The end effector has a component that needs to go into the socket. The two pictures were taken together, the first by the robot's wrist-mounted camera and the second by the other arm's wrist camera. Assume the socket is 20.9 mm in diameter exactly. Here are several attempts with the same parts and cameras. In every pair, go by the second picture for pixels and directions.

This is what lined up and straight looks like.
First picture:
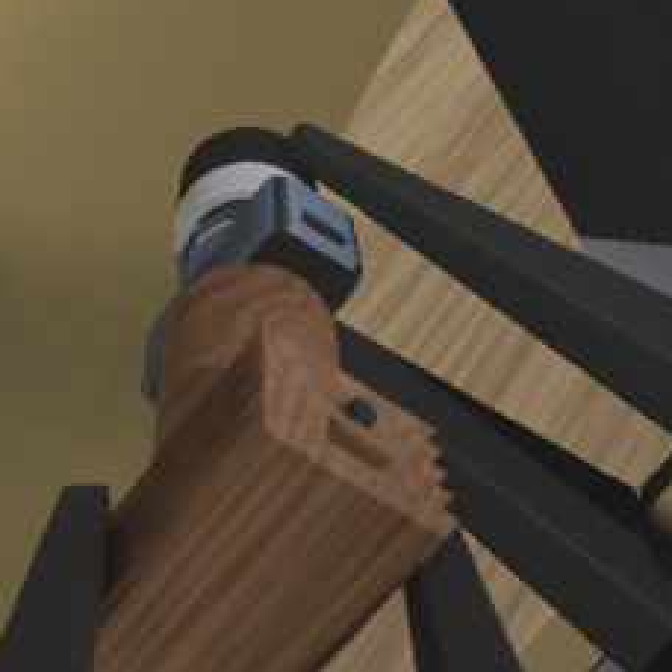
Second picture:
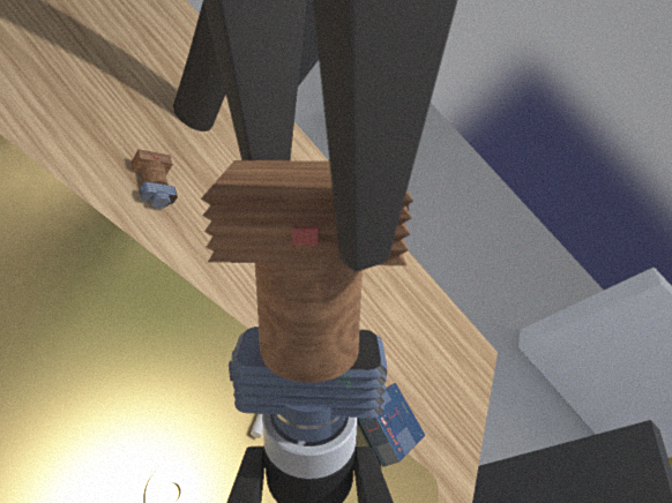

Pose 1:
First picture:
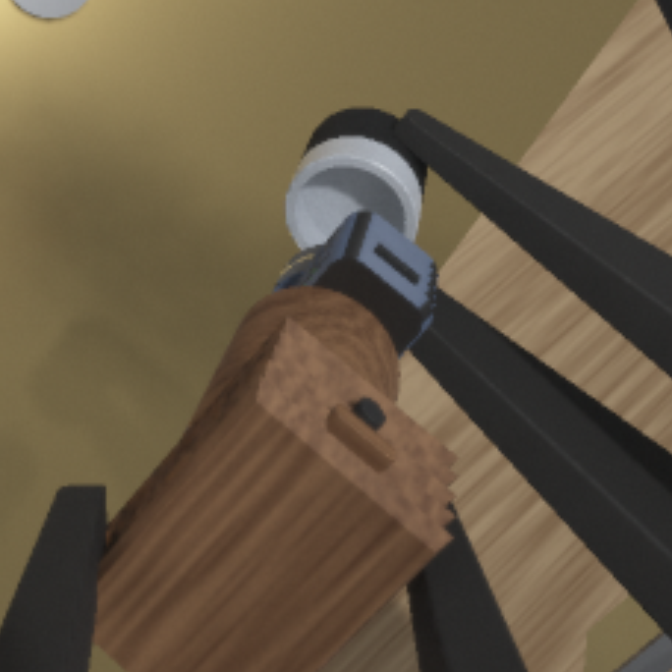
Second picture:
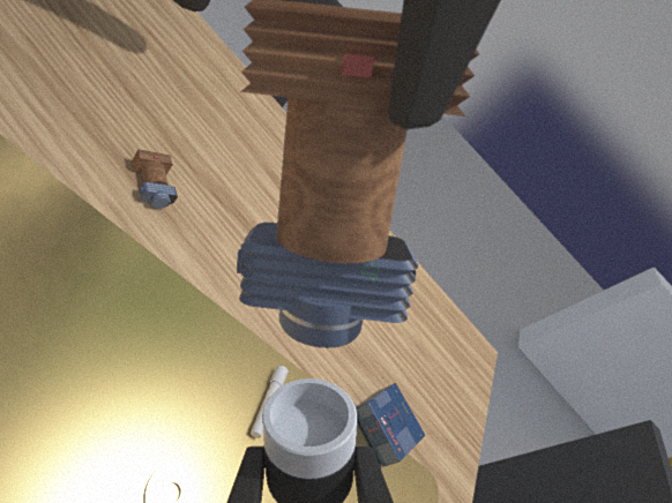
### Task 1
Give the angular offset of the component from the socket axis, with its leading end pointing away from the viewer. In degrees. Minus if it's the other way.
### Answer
-4
